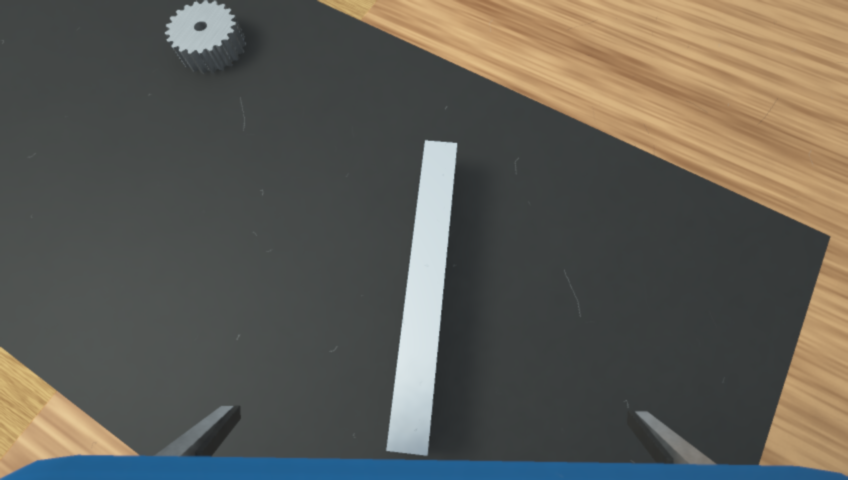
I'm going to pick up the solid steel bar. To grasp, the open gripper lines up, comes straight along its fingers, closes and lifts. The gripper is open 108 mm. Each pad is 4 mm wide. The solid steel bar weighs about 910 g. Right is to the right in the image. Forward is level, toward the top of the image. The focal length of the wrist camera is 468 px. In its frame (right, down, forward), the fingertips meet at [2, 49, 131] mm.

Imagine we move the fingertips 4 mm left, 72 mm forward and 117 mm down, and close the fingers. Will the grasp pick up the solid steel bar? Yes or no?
No

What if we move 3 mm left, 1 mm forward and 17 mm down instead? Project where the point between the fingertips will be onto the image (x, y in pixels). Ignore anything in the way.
[424, 412]

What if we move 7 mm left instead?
[405, 414]

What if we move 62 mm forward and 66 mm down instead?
[431, 273]

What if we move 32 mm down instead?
[432, 416]

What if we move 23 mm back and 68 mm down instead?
[432, 479]

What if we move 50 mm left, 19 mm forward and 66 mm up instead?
[130, 283]

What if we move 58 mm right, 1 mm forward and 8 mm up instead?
[654, 409]

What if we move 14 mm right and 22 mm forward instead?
[479, 335]
